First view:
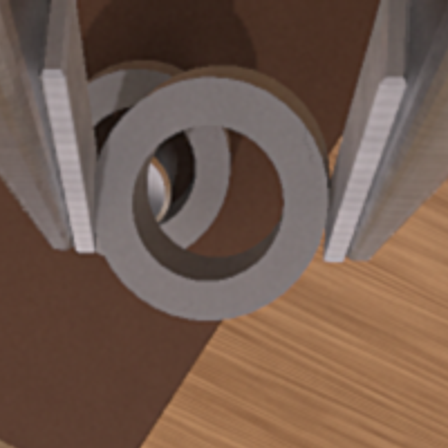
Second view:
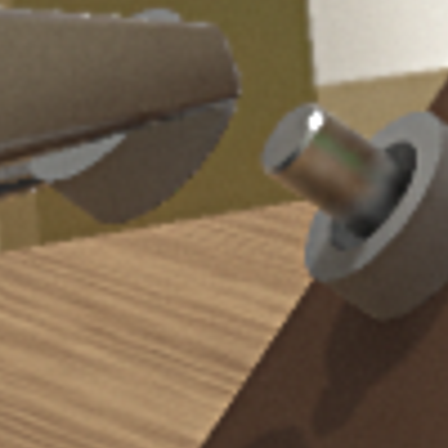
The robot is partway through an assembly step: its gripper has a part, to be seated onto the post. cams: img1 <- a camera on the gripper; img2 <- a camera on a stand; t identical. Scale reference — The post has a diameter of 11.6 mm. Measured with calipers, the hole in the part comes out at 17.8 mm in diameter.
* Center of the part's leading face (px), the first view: x=217, y=186
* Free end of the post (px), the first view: x=127, y=194
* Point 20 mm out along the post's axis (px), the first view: x=113, y=234
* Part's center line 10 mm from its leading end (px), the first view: x=207, y=205
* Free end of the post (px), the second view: x=287, y=135
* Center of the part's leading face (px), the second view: x=164, y=139
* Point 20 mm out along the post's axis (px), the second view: x=163, y=48
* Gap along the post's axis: 10 mm
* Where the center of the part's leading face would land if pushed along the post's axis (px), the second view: x=226, y=181
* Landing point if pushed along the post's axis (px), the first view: x=218, y=168
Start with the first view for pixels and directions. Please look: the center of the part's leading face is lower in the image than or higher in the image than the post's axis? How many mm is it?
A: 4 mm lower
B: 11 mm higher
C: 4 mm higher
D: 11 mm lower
C
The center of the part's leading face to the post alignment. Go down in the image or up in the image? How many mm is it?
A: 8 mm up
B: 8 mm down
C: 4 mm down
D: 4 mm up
C
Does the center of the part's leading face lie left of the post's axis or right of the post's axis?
Right
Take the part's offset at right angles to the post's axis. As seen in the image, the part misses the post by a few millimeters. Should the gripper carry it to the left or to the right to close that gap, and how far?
To the left, 12 mm
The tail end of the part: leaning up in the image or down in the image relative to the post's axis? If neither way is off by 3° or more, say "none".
none
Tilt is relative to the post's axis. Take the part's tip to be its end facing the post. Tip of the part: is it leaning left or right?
Right.
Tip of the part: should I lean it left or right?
Left.
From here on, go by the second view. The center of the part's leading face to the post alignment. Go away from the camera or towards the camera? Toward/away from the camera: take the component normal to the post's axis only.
Towards
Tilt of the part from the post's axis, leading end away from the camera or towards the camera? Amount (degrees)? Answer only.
Away, 5°
